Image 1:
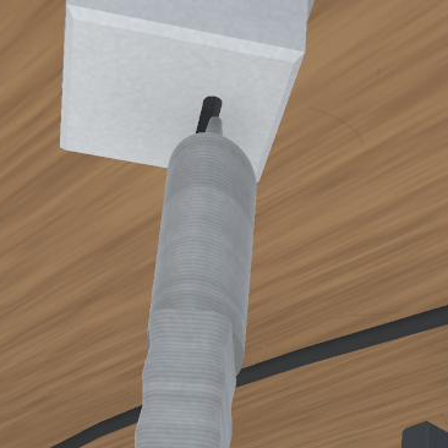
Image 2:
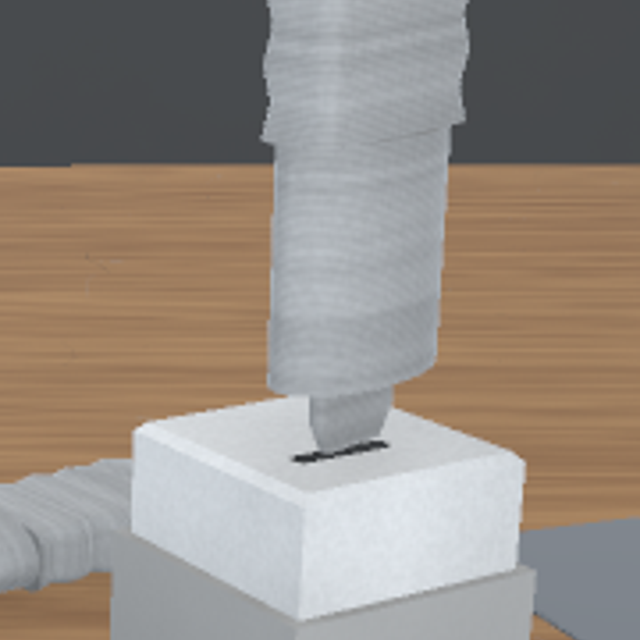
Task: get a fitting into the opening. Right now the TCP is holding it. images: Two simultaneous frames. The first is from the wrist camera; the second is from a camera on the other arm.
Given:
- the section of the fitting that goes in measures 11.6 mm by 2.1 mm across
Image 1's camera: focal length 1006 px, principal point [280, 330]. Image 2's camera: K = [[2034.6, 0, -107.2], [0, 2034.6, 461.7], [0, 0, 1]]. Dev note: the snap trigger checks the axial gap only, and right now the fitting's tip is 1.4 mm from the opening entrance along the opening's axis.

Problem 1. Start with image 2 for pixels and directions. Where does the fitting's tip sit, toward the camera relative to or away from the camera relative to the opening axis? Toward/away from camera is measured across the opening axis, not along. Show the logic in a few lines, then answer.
Image 2: tip at [349, 442], opening at [340, 451]
Image 1: tip at [217, 137], opening at [206, 125]
Let g be the gap along the axis, d the offset away from image 2's camera, and s the offset to the right in image 2
s ≈ 0.8 mm
In image 2 it looks 0.9 mm out along the axis: 0.95 g + 0.31 d = 0.9
In image 1 it looks 1.5 mm across the axis (right is positive): -0.7 d + 0.72 s = 1.5
Solving: g = 1.4 mm, d = -1.3 mm
So: toward
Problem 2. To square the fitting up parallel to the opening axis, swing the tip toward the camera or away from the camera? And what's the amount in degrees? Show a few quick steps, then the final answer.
Tip at [349, 442]
30 mm back along its center line: [364, 138]
If it were straight, that would be at [368, 137]
The difference has a component of 0.9 px toward the camera
At about 1.74 px/mm, that's 0.9 / 1.74 = 0.5 mm
Its tail end leans asin(0.5 / 30) = 1° that way, so its tip points away from the camera
So: toward, 1°
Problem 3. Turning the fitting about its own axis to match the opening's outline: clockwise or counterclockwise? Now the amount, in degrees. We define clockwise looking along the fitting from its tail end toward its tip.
clockwise, 12°
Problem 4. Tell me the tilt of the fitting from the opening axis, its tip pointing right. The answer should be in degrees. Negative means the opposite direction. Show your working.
Tip at [349, 442]
30 mm back along its center line: [364, 138]
If it were straight, that would be at [368, 137]
The difference has a component of 4.1 px left
At about 10.98 px/mm, that's 4.1 / 10.98 = 0.4 mm
Its tail end leans asin(0.4 / 30) = 1° that way, so its tip points right
So: +1
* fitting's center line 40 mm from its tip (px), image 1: [188, 426]
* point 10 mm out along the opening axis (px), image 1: [199, 188]
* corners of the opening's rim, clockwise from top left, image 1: [204, 94], [223, 98], [208, 153], [191, 150]
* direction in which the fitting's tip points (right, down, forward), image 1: [0.05, -0.90, 0.44]
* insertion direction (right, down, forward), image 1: [0.05, -0.89, 0.46]
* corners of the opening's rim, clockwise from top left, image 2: [285, 457], [378, 439], [394, 445], [301, 464]
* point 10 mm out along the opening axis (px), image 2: [346, 354]
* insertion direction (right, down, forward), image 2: [0.01, 0.95, 0.31]
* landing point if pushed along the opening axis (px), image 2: [348, 456]
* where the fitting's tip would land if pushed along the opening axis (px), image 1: [218, 128]
